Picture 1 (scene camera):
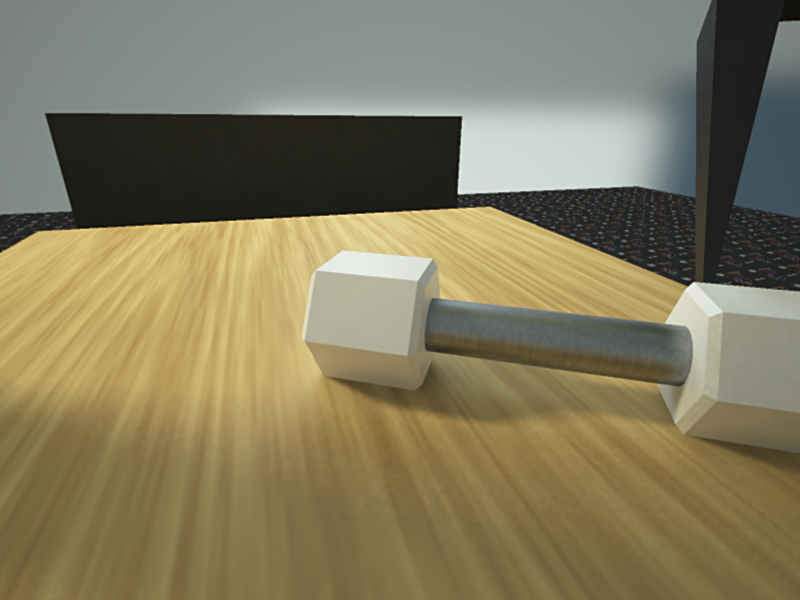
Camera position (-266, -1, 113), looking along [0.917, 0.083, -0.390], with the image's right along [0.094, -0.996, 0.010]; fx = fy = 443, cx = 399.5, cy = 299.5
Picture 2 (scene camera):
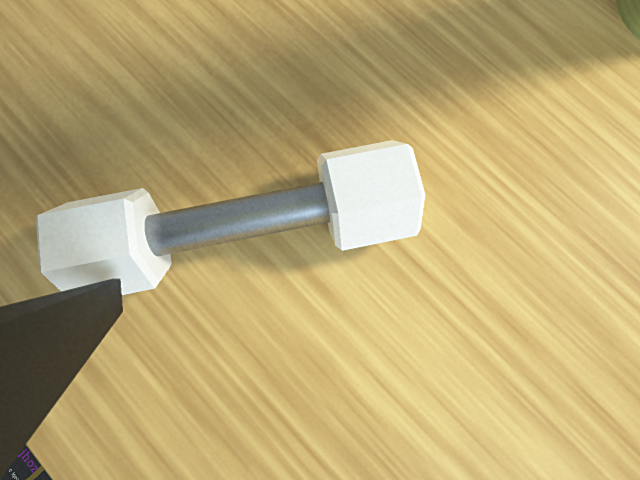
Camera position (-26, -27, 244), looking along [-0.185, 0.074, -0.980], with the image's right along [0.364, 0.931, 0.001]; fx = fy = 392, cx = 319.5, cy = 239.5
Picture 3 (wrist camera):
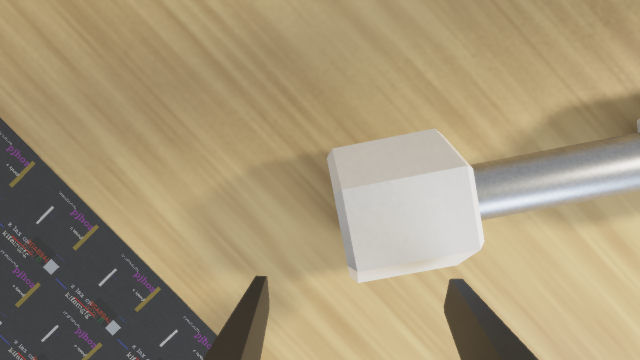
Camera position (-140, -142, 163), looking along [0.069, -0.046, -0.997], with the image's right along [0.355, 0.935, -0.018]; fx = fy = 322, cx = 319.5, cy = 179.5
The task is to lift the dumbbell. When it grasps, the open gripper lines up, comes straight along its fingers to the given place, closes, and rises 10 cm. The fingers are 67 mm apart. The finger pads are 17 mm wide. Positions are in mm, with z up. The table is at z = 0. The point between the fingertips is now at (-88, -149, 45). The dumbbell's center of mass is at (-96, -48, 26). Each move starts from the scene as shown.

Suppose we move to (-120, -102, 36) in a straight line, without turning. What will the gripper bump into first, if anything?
The dumbbell

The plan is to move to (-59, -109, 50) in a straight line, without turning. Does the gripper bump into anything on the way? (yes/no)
no

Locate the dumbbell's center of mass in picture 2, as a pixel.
(240, 218)
